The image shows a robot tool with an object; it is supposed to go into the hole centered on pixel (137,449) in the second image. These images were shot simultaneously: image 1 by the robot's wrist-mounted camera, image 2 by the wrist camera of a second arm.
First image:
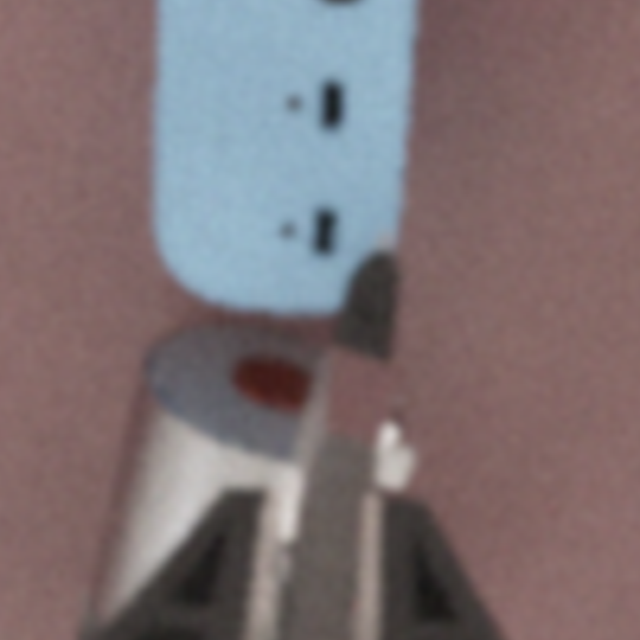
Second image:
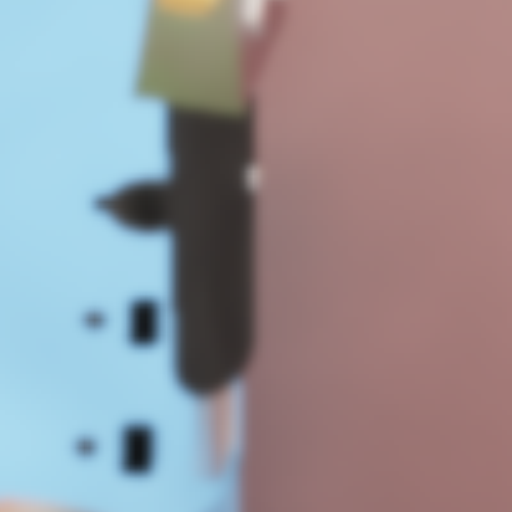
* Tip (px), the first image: (378, 252)
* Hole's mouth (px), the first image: (324, 232)
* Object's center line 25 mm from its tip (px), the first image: (361, 349)
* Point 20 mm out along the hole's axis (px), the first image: (309, 305)
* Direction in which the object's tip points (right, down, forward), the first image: [0.03, -0.27, 0.96]
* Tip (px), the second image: (215, 457)
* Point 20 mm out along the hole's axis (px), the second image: (134, 253)
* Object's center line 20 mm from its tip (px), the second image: (212, 260)
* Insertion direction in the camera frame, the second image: [0.02, 0.59, 0.80]
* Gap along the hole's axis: 0.8 mm
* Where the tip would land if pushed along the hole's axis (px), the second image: (215, 465)
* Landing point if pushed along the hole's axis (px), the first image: (378, 249)
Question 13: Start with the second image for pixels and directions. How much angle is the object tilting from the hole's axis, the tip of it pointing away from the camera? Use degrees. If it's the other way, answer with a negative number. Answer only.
0.0
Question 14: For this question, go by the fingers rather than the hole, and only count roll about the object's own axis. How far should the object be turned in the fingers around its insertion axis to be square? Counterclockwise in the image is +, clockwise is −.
14.6°
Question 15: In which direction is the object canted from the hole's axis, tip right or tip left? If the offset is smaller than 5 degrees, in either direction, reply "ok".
ok
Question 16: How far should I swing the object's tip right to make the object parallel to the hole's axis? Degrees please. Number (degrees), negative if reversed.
-1.4
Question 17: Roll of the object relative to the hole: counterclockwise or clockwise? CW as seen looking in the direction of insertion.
Clockwise
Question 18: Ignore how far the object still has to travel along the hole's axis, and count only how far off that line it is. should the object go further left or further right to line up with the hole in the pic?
further left
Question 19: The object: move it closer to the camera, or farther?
Farther
